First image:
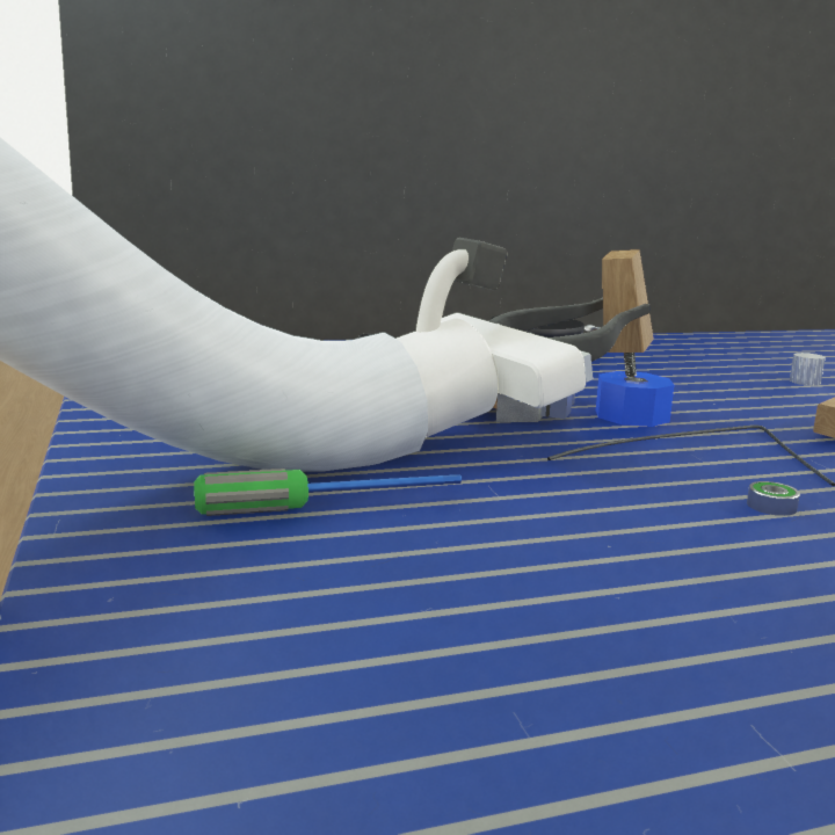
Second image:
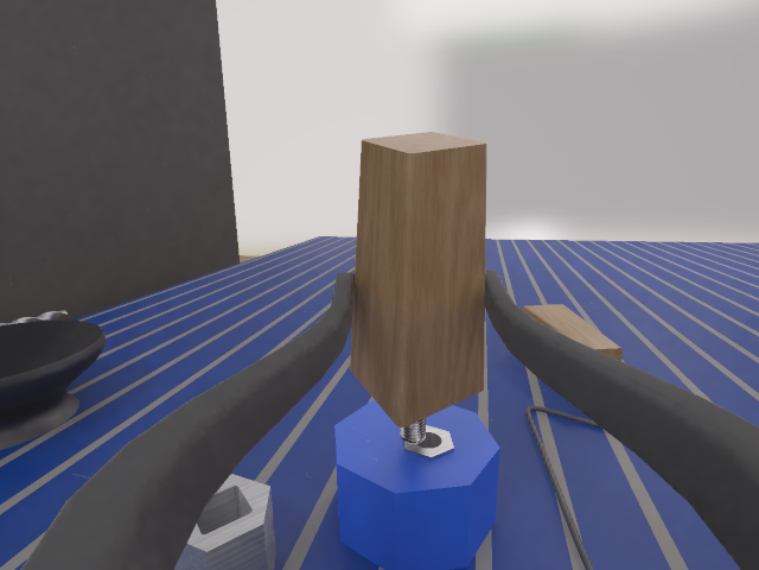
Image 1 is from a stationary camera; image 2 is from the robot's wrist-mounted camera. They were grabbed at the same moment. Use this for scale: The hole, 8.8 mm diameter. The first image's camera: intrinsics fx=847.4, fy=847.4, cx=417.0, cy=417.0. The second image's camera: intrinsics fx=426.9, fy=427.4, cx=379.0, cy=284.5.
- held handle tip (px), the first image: (631, 375)
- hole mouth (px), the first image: (635, 379)
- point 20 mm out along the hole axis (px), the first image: (639, 351)
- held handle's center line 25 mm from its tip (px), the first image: (628, 342)
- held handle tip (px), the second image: (412, 435)
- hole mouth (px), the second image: (427, 439)
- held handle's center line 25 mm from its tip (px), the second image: (414, 372)
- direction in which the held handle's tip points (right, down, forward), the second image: [0.01, 0.89, 0.46]
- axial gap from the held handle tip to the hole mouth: 2 mm
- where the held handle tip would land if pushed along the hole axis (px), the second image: (412, 440)
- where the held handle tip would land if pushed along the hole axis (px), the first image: (630, 378)

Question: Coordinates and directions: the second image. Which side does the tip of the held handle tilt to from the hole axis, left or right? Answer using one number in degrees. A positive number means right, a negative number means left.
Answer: -1

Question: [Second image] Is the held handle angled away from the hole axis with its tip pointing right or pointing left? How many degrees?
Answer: left, 1°

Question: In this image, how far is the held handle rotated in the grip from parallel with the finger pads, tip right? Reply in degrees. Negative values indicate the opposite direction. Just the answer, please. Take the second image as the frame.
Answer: 0

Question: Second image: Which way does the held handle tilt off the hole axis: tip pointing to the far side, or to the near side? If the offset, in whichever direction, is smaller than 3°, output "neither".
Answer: far side

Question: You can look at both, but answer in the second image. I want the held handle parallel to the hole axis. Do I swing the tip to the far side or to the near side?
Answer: near side

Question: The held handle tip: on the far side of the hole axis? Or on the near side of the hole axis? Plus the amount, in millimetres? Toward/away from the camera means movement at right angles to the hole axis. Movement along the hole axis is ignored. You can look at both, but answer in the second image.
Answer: near side, 1 mm
